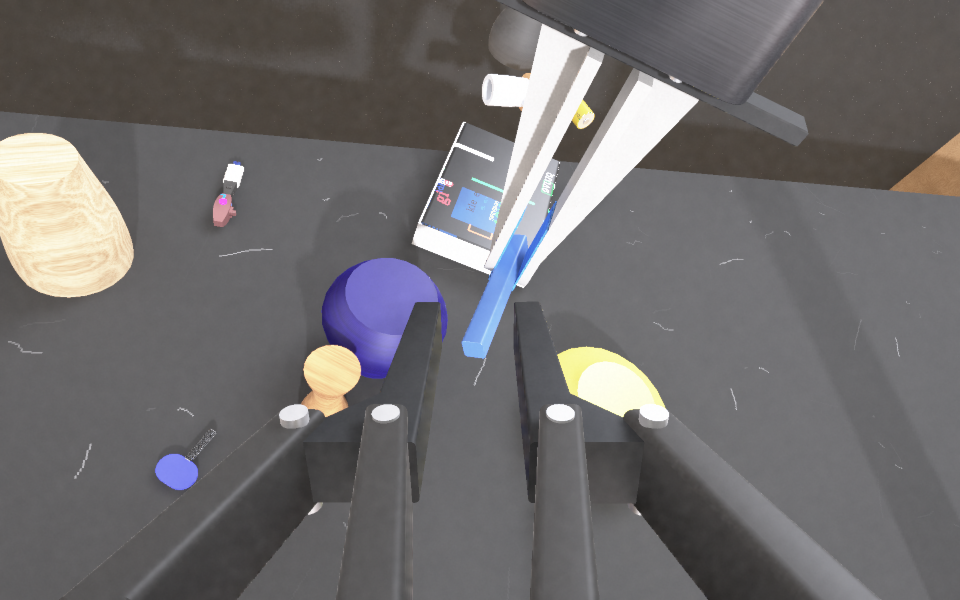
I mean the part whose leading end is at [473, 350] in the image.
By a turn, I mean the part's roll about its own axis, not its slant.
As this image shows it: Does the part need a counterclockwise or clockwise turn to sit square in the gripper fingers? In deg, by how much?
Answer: clockwise, 29°
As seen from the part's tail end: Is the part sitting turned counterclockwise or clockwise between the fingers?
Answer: clockwise
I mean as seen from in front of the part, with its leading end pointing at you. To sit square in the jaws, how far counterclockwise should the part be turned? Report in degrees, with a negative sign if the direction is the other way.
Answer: -29
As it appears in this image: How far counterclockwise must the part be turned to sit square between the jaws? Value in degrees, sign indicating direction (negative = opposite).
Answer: -29
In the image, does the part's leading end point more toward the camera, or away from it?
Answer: toward
